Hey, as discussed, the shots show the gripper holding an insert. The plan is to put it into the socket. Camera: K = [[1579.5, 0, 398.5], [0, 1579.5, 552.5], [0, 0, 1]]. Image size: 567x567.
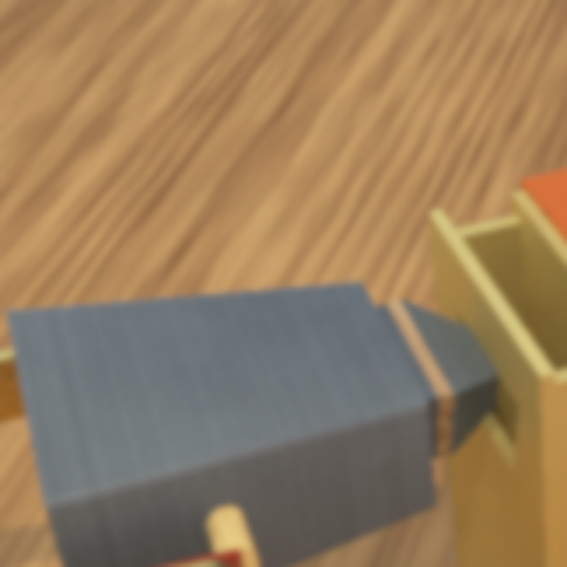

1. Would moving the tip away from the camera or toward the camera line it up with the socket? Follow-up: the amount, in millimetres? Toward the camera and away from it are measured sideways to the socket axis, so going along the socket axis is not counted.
Hard to tell from this view: somewhere between 1.0 mm away and 12.0 mm away. I'd look again from closer, or from another side.

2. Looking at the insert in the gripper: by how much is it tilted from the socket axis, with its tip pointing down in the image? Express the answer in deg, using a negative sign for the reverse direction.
0.6

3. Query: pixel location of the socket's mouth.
(488, 396)

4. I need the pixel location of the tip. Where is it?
(485, 370)

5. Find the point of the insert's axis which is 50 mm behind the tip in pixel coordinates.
(203, 436)

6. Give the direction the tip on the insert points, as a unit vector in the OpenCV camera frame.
[0.96, -0.24, 0.16]

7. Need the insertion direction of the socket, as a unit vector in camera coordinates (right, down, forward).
[0.95, -0.25, 0.17]

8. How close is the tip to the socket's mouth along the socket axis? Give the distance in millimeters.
0.3 mm

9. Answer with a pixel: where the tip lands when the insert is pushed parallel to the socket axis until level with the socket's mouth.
(486, 369)

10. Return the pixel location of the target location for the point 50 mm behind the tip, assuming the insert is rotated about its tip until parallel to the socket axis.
(204, 439)
